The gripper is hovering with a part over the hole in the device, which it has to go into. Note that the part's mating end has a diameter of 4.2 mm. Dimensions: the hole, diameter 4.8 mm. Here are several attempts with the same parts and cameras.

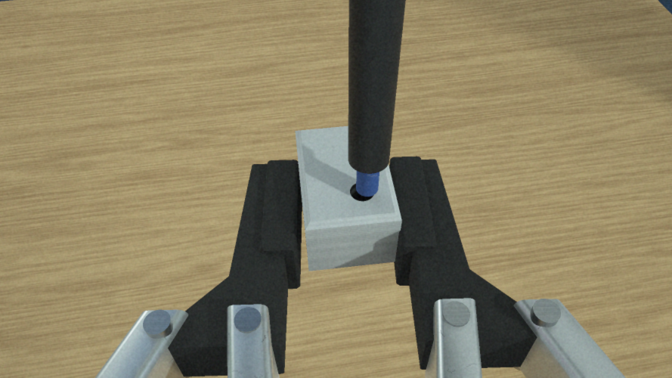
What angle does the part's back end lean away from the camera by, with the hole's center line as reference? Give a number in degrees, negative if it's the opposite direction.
5.0
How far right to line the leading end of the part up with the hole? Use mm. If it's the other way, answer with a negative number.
-1
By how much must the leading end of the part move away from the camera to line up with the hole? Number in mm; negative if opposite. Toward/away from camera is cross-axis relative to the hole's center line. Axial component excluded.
1
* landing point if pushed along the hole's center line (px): [366, 193]
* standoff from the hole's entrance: 2 mm

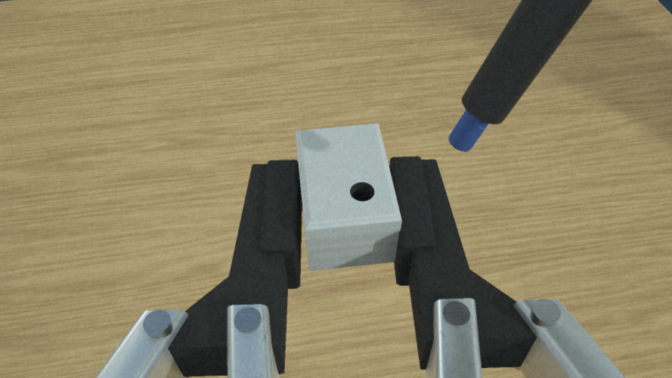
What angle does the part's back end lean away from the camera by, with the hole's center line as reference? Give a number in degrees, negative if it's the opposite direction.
8.7
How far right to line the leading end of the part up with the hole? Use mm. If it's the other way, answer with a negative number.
-16
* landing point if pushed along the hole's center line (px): [445, 202]
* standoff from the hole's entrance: 16 mm

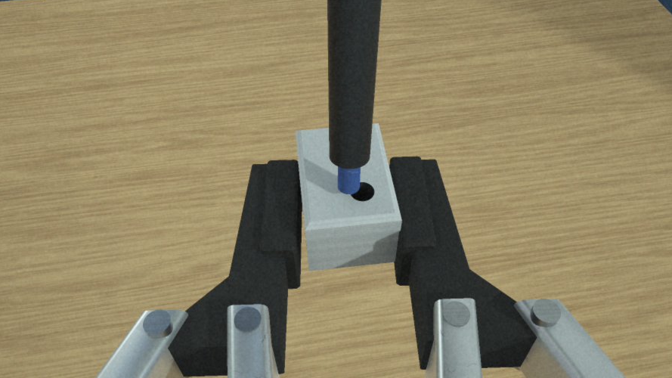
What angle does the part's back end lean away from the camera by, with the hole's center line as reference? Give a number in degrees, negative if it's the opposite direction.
8.9
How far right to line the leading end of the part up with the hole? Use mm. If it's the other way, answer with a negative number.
3
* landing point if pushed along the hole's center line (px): [348, 191]
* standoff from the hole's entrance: 1 mm
